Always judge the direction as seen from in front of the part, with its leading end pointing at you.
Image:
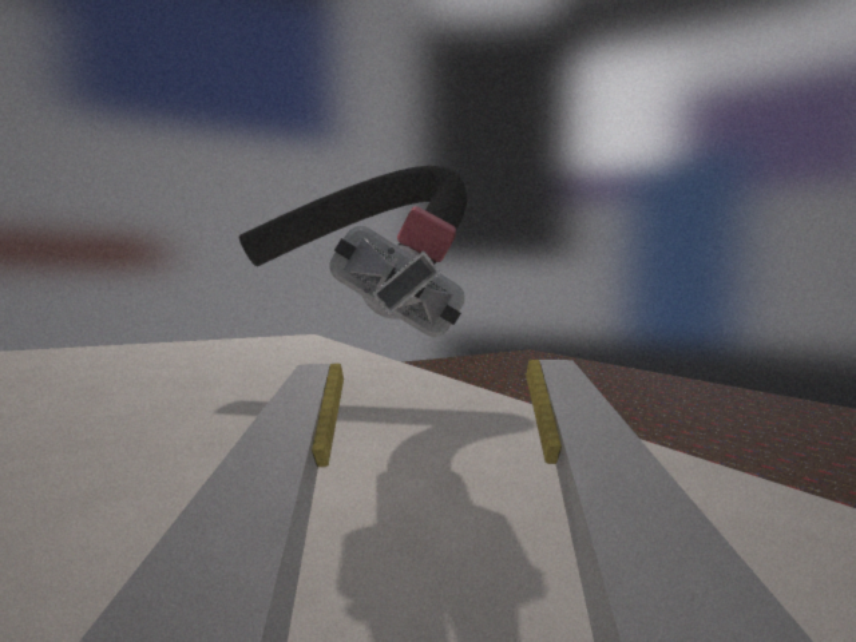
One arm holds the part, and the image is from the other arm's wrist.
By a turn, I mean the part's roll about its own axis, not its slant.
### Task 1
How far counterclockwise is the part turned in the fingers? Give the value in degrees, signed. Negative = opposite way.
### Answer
-18.4

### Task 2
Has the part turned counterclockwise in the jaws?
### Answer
no
